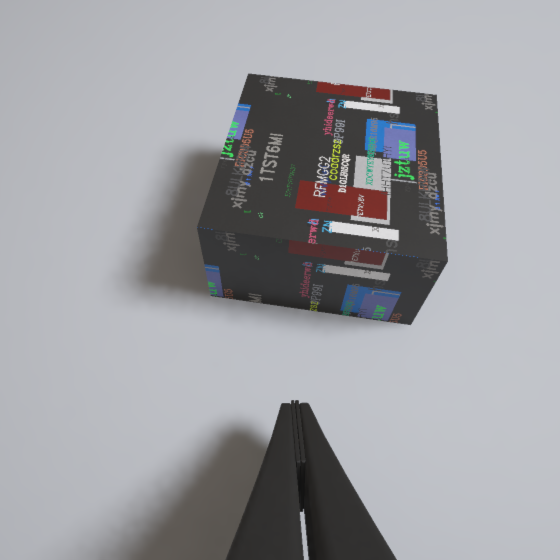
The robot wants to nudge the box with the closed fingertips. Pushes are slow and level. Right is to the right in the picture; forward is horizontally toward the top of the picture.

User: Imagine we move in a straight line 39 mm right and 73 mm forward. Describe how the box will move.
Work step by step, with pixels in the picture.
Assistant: The push goes from (294, 422) to (390, 237).
In the picture, it goes mostly up.
The center of mass is at (325, 193). Projected to the push's height, it's at (324, 202).
The push's line passes right of the center of mass.
Pushing up, right of the center of mass, turns it counterclockwise.
Answer: It slides, and turns counterclockwise by about 25° (seen from above).

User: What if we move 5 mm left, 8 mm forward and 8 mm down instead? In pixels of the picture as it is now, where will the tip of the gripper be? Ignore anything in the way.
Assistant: (277, 404)
